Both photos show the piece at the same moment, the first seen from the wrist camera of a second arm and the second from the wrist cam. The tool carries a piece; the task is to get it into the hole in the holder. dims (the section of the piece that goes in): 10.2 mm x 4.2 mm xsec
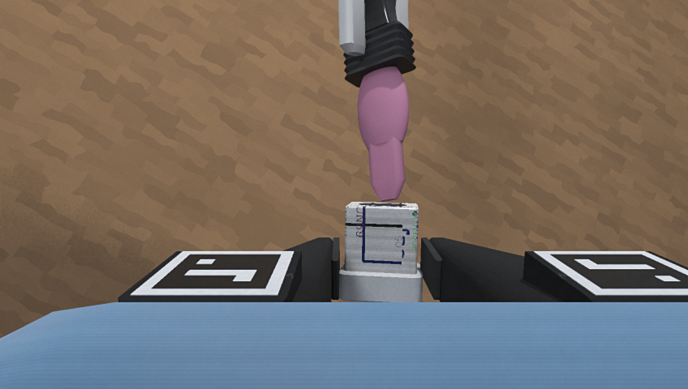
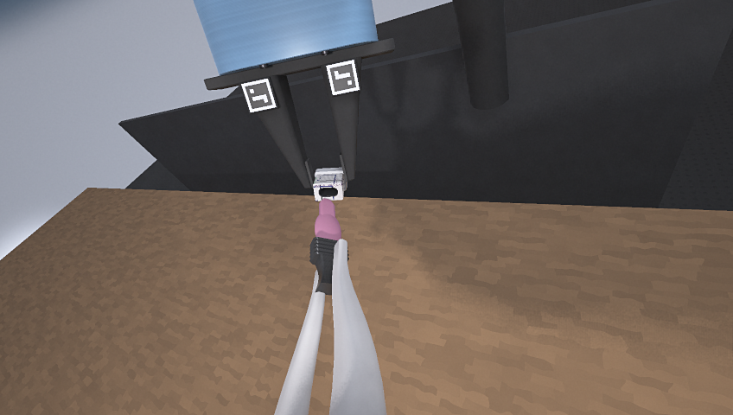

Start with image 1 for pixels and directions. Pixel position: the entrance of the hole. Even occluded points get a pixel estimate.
(382, 204)
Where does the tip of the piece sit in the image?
(389, 200)
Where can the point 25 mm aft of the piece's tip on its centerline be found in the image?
(382, 113)
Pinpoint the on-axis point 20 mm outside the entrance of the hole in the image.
(384, 127)
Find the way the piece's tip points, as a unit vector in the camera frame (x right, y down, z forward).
[0.05, 0.98, -0.21]
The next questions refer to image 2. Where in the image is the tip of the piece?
(326, 200)
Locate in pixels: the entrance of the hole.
(328, 192)
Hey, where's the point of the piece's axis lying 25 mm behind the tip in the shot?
(328, 228)
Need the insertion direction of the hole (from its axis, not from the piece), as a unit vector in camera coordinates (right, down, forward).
[-0.01, -0.47, 0.88]
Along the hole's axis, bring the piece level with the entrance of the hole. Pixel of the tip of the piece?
(326, 199)
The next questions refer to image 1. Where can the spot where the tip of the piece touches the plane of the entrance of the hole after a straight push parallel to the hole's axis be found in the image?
(389, 202)
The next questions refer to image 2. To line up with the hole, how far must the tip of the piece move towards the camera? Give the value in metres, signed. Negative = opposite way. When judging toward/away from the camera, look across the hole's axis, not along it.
0.0052
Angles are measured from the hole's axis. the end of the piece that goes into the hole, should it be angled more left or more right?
right
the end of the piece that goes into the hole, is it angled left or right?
left
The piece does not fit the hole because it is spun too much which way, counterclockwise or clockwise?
clockwise
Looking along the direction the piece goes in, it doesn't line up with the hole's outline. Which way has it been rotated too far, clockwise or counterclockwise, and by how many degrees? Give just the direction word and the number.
clockwise 26.5
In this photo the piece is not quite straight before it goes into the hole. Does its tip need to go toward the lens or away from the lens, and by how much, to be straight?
Away from the lens, 13.3°
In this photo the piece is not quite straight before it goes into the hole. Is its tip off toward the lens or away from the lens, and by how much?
Toward the lens, 13.3°
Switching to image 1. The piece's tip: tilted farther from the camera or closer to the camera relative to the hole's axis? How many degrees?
16.1° closer
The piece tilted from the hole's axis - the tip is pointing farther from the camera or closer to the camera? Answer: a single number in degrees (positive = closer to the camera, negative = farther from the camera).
16.1
